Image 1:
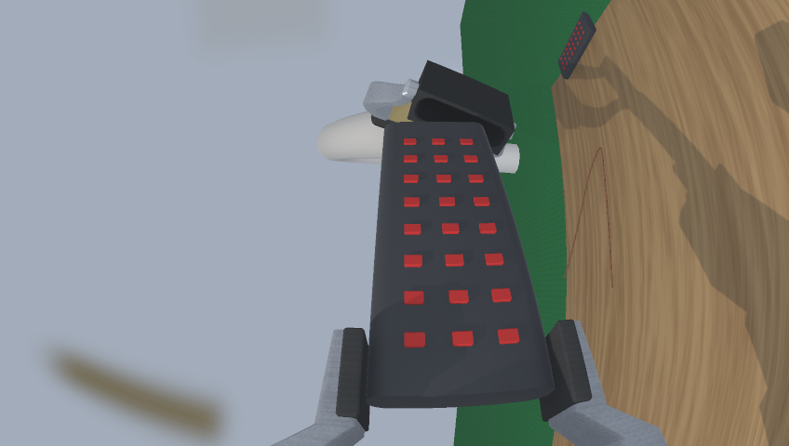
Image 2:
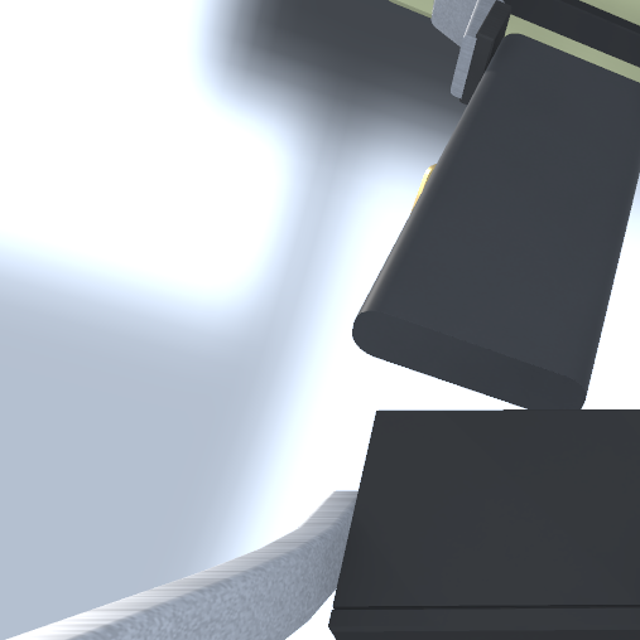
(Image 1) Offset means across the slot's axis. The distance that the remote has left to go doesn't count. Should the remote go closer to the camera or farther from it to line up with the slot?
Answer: Farther

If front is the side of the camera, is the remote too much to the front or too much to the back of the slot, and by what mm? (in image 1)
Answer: Too much to the front, 3.4 mm.

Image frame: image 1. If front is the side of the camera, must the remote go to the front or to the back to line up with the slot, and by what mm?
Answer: To the back, 3.4 mm.

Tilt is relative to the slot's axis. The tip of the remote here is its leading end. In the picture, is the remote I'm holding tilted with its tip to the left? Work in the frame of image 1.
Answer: Yes

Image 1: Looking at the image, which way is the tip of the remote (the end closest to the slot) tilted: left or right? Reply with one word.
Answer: left

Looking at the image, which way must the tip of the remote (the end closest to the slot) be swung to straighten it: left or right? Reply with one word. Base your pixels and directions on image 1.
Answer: right

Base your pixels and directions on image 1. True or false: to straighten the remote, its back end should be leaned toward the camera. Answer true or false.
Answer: false

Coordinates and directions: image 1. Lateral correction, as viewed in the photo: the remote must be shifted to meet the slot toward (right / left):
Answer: Right

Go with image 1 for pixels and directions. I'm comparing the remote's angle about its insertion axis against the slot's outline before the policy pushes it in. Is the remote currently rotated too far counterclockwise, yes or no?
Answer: Yes.

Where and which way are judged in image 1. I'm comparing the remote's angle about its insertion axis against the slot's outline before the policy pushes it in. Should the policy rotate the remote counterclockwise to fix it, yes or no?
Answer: No.
